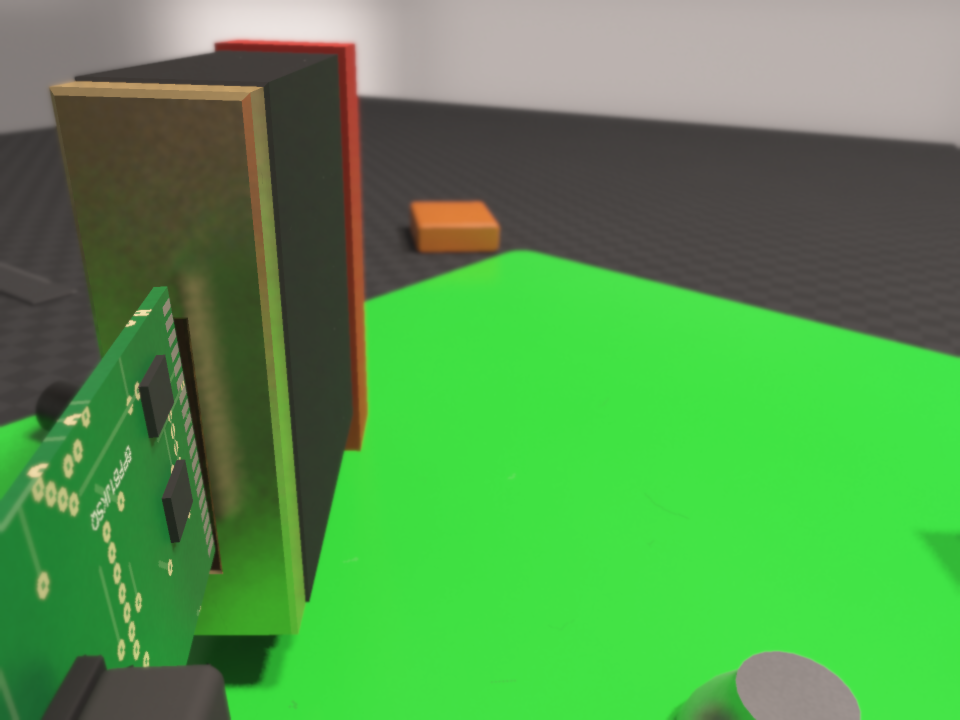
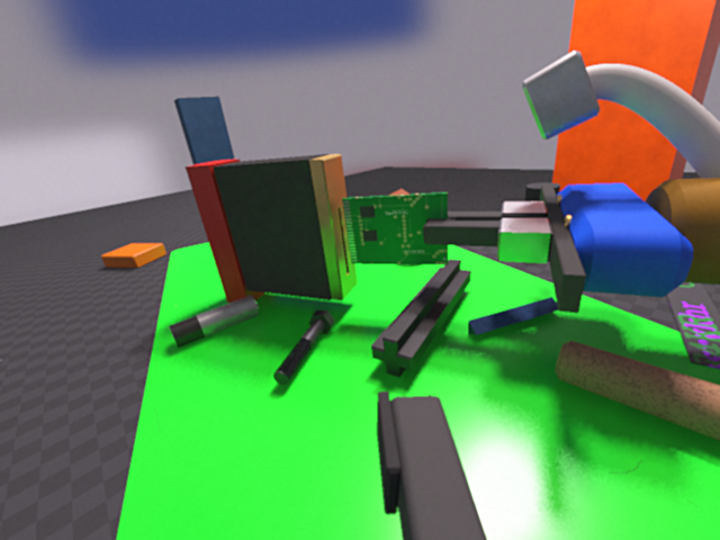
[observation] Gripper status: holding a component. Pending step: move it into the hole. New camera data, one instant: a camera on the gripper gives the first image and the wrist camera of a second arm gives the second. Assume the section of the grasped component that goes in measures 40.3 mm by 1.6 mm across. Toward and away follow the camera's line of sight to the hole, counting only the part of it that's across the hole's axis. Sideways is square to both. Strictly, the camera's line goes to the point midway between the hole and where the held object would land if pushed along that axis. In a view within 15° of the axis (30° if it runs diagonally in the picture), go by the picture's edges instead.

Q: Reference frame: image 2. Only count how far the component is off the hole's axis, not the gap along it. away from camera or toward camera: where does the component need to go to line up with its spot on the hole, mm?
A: away from camera, 1.6 mm

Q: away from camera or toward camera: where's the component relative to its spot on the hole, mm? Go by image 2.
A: toward camera, 1.6 mm

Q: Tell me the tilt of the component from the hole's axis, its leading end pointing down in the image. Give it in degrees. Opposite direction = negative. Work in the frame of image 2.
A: 2

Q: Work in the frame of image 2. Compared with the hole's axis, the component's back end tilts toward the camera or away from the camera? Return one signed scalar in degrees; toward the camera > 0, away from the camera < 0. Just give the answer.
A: -6

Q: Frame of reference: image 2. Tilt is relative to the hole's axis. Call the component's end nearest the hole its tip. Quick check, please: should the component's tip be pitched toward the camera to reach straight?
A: No

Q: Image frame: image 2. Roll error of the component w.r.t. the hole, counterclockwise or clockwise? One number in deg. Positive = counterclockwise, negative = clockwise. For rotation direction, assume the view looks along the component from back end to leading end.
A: 2

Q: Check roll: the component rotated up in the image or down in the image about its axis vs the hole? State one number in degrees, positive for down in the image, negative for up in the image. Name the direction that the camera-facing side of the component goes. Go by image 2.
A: 2

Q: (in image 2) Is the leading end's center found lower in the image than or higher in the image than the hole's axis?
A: Higher

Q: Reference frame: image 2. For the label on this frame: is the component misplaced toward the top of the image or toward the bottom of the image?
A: Top
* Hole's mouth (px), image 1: x=195, y=456
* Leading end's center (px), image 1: x=187, y=428
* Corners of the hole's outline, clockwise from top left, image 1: x=165, y=319, x=185, y=320, x=220, y=572, x=203, y=572
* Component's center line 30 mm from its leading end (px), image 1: x=128, y=578
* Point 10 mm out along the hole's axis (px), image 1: x=171, y=497
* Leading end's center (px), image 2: x=347, y=232
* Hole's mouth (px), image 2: x=343, y=242
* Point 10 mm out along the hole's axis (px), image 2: x=359, y=242
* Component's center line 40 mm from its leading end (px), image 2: x=415, y=231
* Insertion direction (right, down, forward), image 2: [-0.91, -0.07, 0.40]
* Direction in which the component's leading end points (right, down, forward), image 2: [-0.95, -0.02, 0.31]
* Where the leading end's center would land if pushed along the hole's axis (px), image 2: x=342, y=232
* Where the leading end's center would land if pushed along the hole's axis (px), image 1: x=193, y=418
